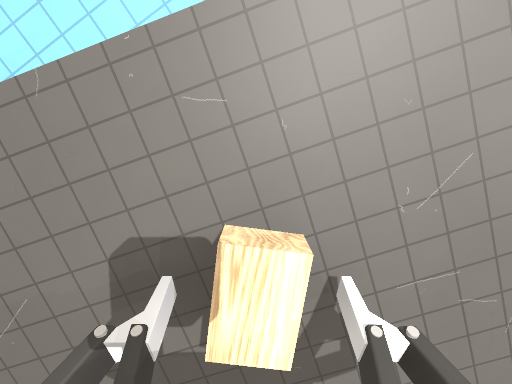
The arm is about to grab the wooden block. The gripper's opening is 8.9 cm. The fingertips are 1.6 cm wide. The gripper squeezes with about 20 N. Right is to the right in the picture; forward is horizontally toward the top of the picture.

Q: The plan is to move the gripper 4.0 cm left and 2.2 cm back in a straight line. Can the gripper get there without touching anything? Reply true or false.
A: false
